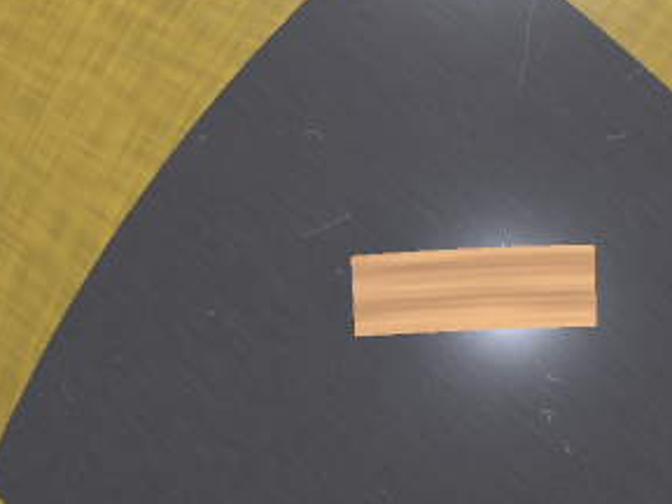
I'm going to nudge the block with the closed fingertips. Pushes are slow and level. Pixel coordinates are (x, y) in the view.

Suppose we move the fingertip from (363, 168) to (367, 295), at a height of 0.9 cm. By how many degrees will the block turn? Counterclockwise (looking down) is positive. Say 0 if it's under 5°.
20
